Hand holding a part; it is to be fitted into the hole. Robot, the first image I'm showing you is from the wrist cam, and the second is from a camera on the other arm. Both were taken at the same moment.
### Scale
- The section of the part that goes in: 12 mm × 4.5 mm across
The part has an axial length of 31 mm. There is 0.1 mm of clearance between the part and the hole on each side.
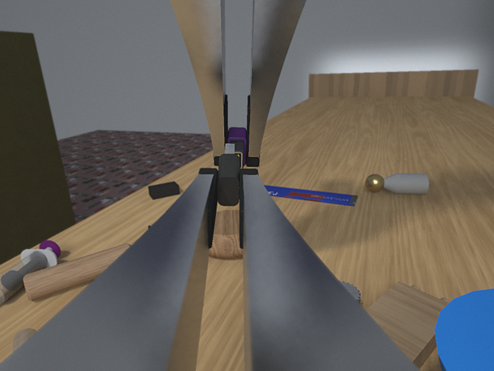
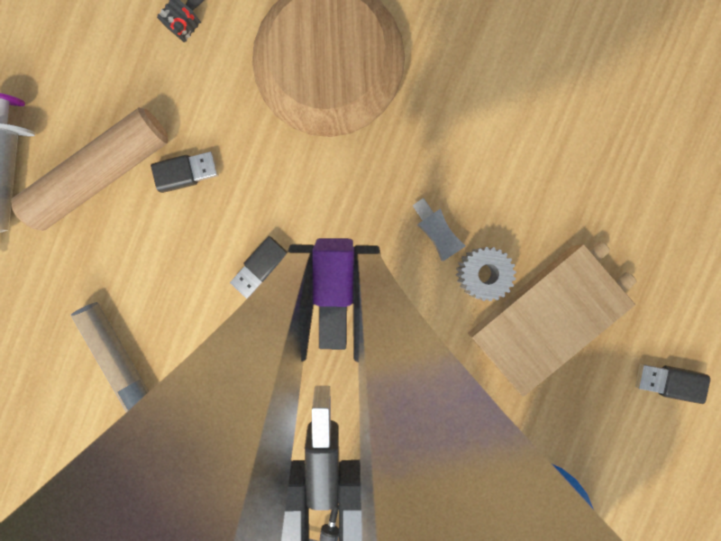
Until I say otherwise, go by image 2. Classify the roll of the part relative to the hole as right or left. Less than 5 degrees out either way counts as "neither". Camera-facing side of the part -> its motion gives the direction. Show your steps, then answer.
Across its leading end, its midline runs from [313, 396] to [329, 396]
Matched to the hole, that would run from [313, 396] to [329, 396]
So it's rolled about 0°
Answer: neither
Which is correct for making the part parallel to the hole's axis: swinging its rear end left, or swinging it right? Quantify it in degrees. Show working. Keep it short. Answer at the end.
Leading end at [321, 396]
30 mm back along its center line: [323, 488]
If it were straight, that would be at [321, 491]
The difference has a component of 1.7 px right
At about 3.48 px/mm, that's 1.7 / 3.48 = 0.5 mm
Its rear end leans asin(0.5 / 30) = 1° that way, so its leading end points left
Answer: 1 degree left
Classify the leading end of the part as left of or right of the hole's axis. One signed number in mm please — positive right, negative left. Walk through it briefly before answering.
Leading end at [321, 396], hole at [333, 339]
Gap along the axis ≈ 11.8 mm
Pushed straight in, it lands at [321, 356]
Its miss has a component of 11.9 px left
Scale that way ≈ 3.61 px/mm
Offset = 11.9 / 3.61 = 3.3 mm
Answer: -3.3
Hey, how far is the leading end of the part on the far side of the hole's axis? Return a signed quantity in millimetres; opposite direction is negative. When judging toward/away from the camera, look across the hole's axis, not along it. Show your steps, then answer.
Image 2: leading end at [321, 396], hole at [333, 339]
Image 1: leading end at [230, 154], hole at [236, 163]
Let g be the gap along the axis, d the offset away from image 2's camera, and s the offset to the right in image 2
s ≈ -3.3 mm
In image 2 it looks 15.3 mm out along the axis: 0.93 g - 0.38 d = 15.3
In image 1 it looks -4.4 mm out along the axis: 0.48 g + 0.88 d + 0.01 s = -4.4
Solving: g = 11.8 mm, d = -11.4 mm
Answer: -11.4
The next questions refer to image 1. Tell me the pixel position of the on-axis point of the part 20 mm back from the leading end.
[229, 177]
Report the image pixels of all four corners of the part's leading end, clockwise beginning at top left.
[225, 143], [234, 143], [234, 164], [225, 164]
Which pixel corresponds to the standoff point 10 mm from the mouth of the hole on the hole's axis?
[235, 173]
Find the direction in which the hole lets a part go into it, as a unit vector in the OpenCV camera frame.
[0.00, -0.54, 0.84]
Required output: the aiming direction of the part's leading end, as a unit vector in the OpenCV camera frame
[-0.01, -0.58, 0.82]
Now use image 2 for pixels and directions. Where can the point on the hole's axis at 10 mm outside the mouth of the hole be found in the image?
[333, 371]
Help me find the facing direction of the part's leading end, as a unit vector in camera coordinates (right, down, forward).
[0.00, -0.96, -0.29]
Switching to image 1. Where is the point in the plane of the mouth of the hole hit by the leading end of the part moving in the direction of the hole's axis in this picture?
[230, 143]
